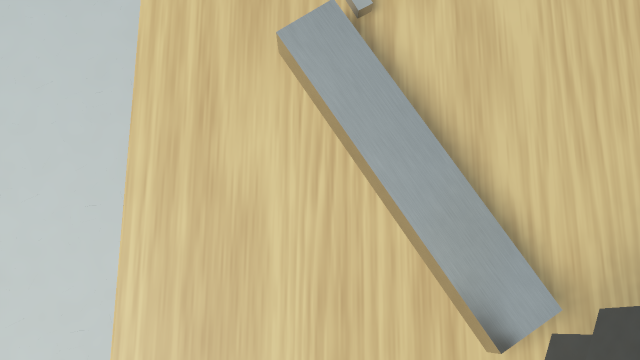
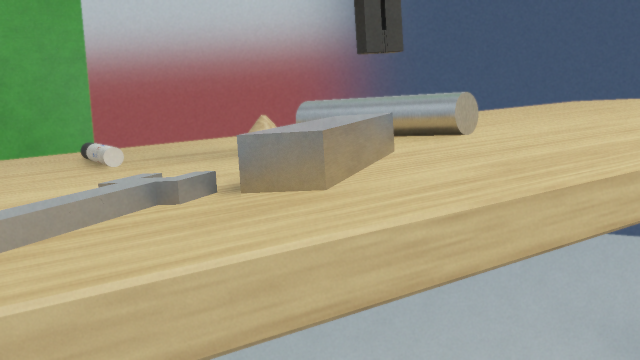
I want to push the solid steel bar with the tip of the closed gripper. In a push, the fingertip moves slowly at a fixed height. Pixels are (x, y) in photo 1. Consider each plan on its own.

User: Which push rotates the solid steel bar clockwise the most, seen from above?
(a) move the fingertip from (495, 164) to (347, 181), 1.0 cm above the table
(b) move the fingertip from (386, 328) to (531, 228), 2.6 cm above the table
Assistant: (a)
